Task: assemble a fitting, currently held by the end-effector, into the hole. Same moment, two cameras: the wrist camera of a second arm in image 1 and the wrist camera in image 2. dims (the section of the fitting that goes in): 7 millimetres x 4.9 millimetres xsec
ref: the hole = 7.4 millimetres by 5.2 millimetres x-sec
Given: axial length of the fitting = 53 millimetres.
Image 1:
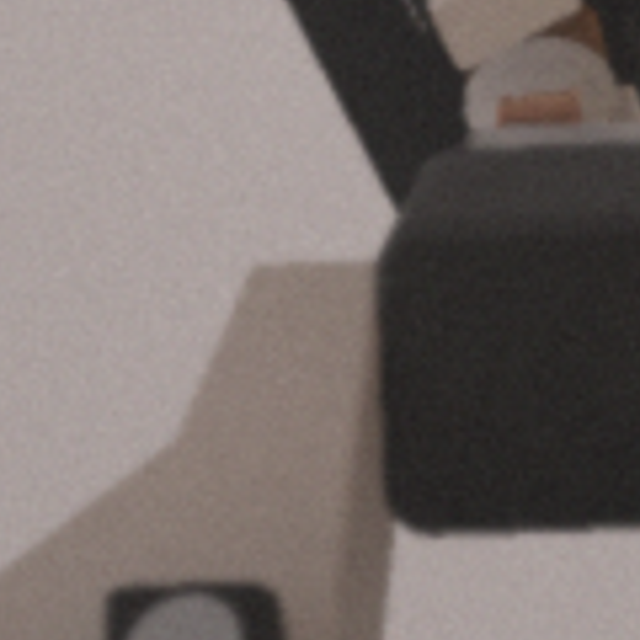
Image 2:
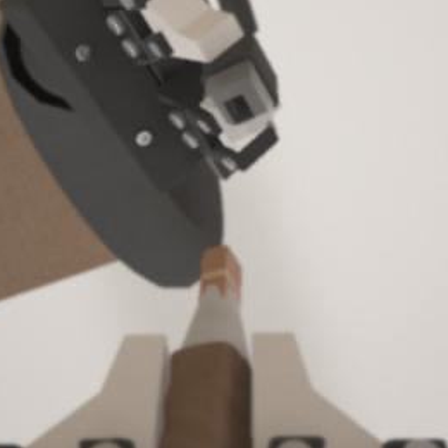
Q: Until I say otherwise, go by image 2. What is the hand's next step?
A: Tilt the fitting's tail end 6° toward the viewer, pivoting on its tip. Twist it 4° anticlockwise, as seen from its tail end. Move the fitting 1.6 mm to the right and 8.2 mm toward the viewer. Then slide it straight in.

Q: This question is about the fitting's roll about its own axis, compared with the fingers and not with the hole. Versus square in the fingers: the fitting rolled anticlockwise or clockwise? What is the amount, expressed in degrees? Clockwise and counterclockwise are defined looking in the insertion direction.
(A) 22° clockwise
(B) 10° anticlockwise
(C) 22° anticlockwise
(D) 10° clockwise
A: C
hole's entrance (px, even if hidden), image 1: [588, 224]
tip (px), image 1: [541, 143]
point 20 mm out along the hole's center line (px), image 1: [604, 137]
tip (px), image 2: [223, 259]
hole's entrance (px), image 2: [239, 110]
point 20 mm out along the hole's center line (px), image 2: [237, 158]
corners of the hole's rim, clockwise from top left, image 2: [222, 102], [242, 93], [256, 118], [236, 127]
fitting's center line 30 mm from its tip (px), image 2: [210, 422]
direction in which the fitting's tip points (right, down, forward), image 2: [0.04, -0.59, 0.81]
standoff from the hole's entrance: 40.8 mm
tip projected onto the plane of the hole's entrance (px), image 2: [230, 140]
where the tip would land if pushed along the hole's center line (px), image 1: [485, 321]

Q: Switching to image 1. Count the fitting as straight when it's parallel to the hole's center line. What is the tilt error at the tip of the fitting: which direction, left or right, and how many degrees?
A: Right, 4°

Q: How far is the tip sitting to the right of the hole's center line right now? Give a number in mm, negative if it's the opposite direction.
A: -4.5

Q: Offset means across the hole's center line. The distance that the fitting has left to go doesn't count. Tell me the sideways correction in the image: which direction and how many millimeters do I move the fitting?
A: Right, 4.5 mm

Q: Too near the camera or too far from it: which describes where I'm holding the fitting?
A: Too far from it.

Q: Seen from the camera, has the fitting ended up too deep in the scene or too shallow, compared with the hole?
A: Too deep
